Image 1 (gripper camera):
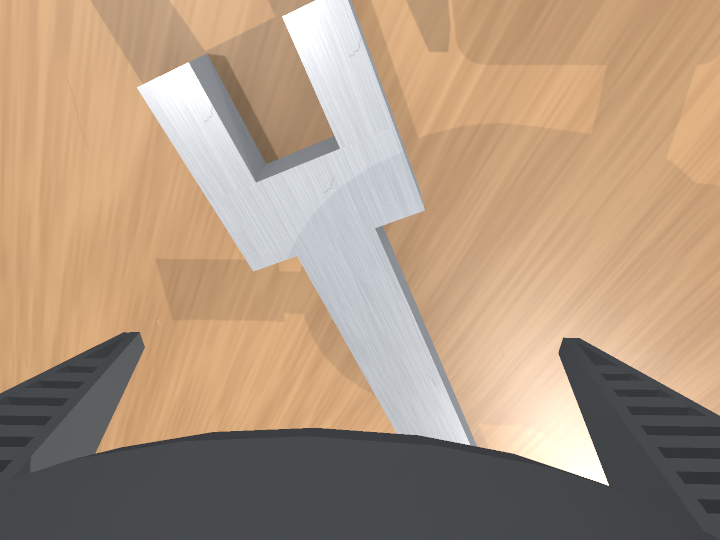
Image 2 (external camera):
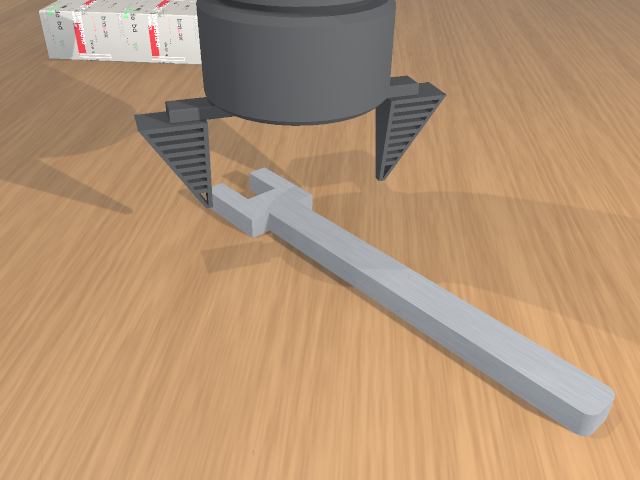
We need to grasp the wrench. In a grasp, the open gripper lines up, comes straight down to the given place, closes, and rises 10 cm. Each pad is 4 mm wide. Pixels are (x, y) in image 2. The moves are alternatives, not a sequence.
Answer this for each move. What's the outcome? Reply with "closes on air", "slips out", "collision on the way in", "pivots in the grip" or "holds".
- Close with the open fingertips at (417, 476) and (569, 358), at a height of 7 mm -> pivots in the grip
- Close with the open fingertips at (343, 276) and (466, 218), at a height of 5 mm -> holds
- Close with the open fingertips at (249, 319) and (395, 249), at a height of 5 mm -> holds
